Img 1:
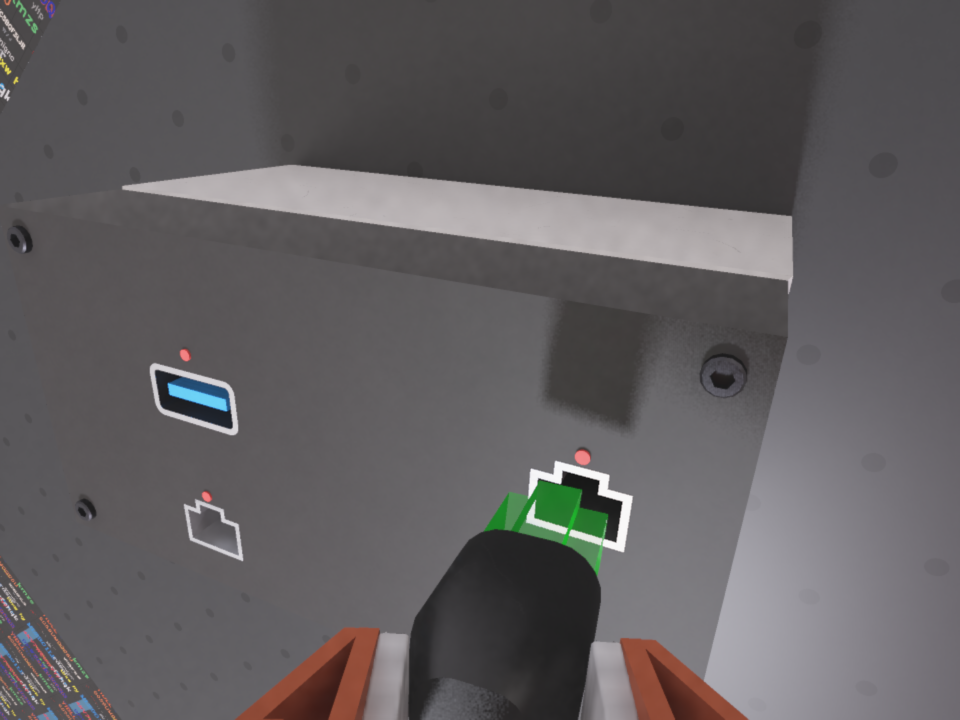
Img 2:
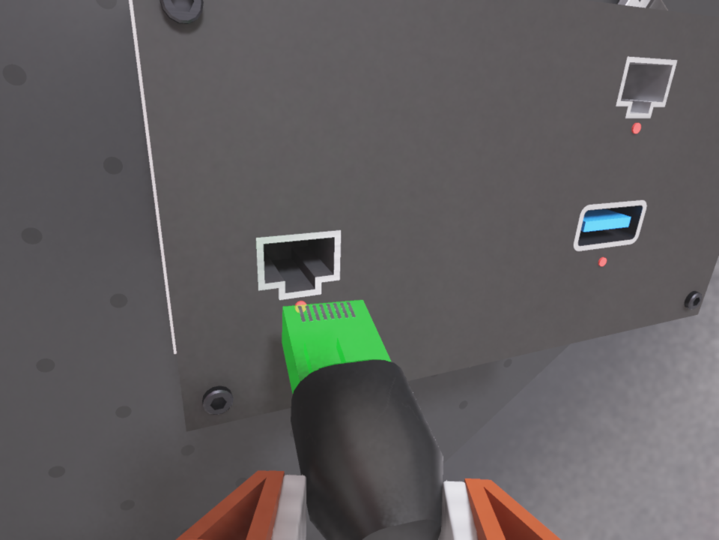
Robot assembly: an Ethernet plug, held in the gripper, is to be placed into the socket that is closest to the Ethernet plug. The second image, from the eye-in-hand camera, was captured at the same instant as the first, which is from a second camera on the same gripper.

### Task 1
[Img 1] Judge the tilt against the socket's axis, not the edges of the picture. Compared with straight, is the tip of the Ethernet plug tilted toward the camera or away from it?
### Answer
The tip is tilted 12° away from the camera.

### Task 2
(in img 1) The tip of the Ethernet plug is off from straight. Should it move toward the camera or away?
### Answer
toward

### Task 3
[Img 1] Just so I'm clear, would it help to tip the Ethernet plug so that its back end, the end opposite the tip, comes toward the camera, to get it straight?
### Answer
No

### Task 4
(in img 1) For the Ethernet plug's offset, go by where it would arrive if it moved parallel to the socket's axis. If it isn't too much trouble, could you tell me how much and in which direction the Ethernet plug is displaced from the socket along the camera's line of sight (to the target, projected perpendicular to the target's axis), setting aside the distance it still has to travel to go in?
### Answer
4.8 mm toward the camera

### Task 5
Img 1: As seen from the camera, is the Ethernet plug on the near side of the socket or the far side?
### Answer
near

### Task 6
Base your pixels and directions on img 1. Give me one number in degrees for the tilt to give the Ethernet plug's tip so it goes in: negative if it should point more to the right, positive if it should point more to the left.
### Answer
-3°

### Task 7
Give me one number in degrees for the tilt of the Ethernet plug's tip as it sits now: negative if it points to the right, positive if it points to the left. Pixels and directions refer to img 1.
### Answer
+3°
